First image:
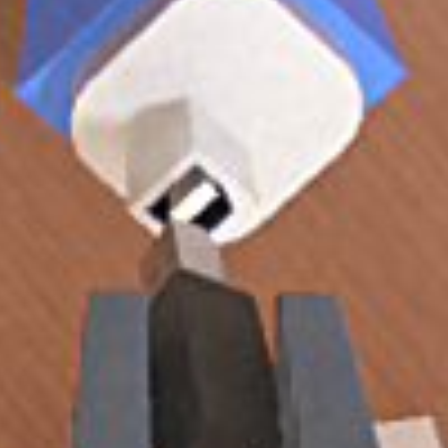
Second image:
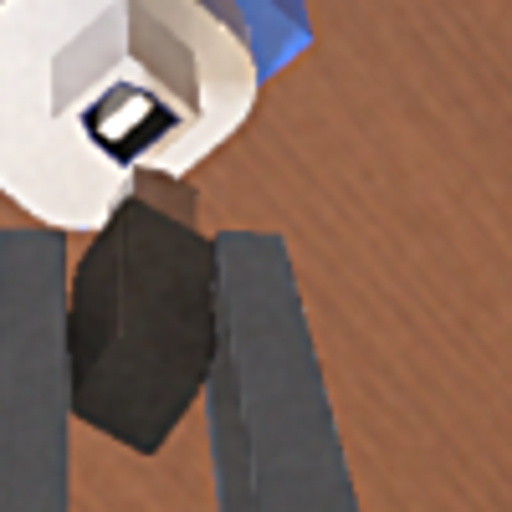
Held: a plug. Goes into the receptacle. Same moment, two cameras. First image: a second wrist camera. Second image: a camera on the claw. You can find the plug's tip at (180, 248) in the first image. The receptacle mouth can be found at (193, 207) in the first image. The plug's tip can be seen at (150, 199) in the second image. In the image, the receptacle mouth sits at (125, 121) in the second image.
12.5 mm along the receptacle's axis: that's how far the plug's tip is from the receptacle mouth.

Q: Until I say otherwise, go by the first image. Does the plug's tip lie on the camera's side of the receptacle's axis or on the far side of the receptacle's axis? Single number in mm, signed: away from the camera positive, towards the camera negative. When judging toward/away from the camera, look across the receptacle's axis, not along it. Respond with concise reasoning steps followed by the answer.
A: The first image: leading end at (180, 248), receptacle at (193, 207)
The second image: leading end at (150, 199), receptacle at (125, 121)
Let g be the gap along the axis, d the offset away from the first image's camera, and s the offset to the right in the first image
s ≈ -2.3 mm
In the first image it looks 4.8 mm out along the axis: 0.51 g + 0.86 d + 0.01 s = 4.8
In the second image it looks 8.3 mm out along the axis: 0.55 g - 0.84 d + 0.05 s = 8.3
Solving: g = 12.5 mm, d = -1.8 mm
Answer: -1.8
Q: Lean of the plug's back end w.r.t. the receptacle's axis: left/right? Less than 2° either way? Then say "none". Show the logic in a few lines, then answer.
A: Leading end at (180, 248)
30 mm back along its center line: (215, 428)
If it were straight, that would be at (194, 404)
The difference has a component of 18.9 px right
At about 9.46 px/mm, that's 18.9 / 9.46 = 2.0 mm
Its back end leans asin(2.0 / 30) = 4° that way, so its leading end points left
Answer: right
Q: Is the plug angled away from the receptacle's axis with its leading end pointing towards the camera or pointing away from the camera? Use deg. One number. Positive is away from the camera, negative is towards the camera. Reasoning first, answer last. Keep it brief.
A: Leading end at (180, 248)
30 mm back along its center line: (215, 428)
If it were straight, that would be at (194, 404)
The difference has a component of 26.9 px away from the camera
At about 7.92 px/mm, that's 26.9 / 7.92 = 3.4 mm
Its back end leans asin(3.4 / 30) = 7° that way, so its leading end points towards the camera
Answer: -7
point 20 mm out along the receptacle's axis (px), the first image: (203, 294)
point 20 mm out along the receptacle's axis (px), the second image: (129, 228)
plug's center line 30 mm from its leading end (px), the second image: (136, 363)
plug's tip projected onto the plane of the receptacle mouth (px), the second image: (147, 134)
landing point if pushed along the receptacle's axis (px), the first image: (175, 196)
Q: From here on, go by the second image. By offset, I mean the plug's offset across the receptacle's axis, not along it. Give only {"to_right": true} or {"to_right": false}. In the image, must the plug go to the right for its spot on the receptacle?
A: {"to_right": false}
